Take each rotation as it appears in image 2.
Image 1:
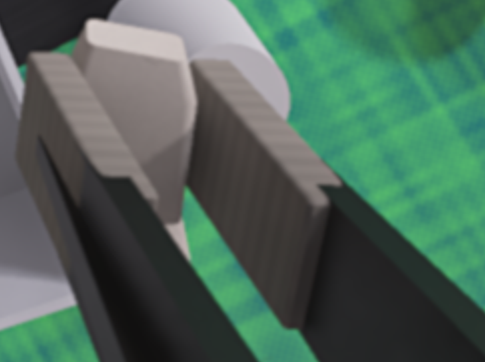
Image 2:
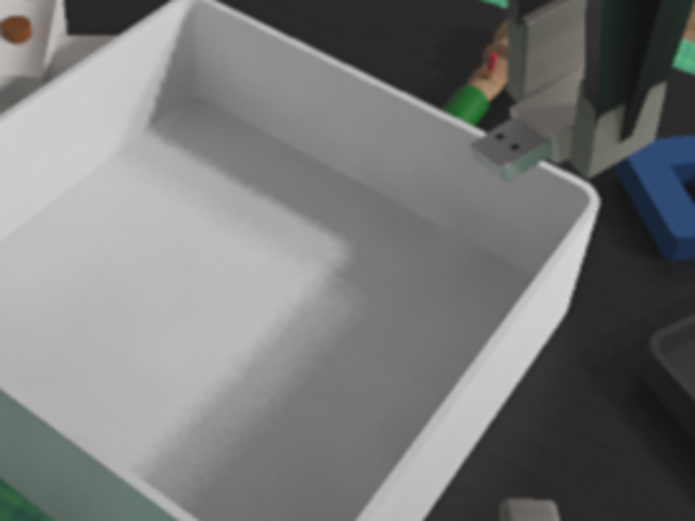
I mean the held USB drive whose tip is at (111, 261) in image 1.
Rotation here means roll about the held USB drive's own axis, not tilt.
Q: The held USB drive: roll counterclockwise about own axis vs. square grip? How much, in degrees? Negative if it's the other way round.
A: 21
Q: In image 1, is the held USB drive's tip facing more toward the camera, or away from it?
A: Away
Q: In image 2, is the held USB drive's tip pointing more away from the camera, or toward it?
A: Toward
